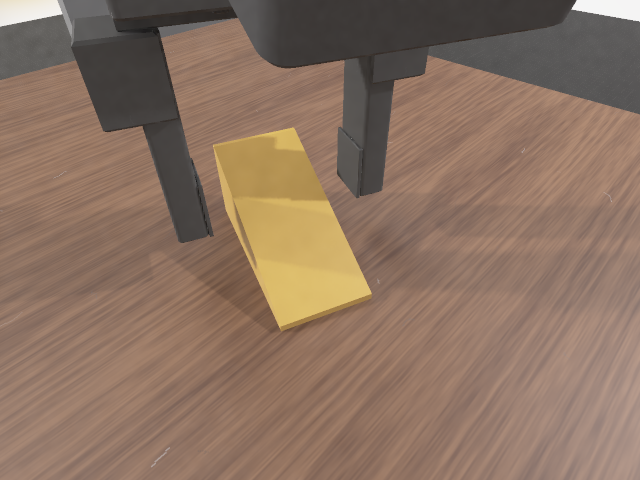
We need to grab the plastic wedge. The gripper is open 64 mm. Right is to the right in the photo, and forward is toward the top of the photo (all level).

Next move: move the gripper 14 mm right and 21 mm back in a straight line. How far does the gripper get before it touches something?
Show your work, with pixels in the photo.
Path of the gripper's tip: (280, 202) to (312, 234)
Height above the table: 21 mm to 21 mm
Nothing is in the way.
Answer: All the way
